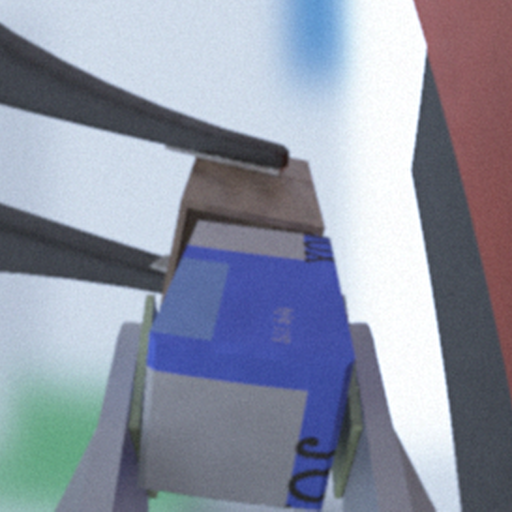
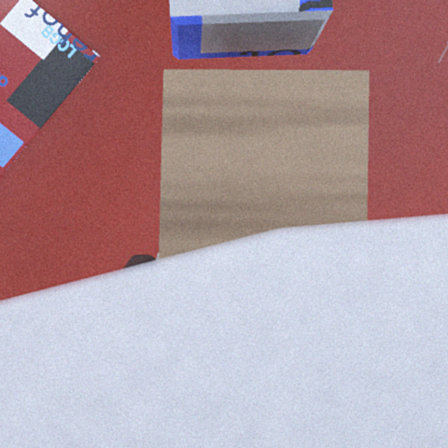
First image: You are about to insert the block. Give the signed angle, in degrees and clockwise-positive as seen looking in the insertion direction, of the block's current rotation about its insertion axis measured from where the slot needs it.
-5°
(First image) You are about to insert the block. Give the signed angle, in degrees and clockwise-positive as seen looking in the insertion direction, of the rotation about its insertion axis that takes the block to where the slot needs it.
+5°
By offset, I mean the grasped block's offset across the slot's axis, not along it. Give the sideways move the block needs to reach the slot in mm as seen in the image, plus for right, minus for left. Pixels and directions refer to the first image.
-3 mm
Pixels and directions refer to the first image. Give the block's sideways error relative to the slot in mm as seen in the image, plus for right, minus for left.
+3 mm
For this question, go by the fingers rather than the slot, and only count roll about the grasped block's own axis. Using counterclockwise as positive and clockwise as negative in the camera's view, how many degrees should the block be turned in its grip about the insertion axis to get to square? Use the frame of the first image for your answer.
+7°
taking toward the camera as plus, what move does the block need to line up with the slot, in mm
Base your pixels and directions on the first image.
-3 mm
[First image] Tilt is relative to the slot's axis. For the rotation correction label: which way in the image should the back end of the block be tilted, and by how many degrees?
Right, 2°
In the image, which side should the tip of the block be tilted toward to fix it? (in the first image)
Left
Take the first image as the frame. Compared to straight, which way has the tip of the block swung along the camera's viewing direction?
Away from the camera
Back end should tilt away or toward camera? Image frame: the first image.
away
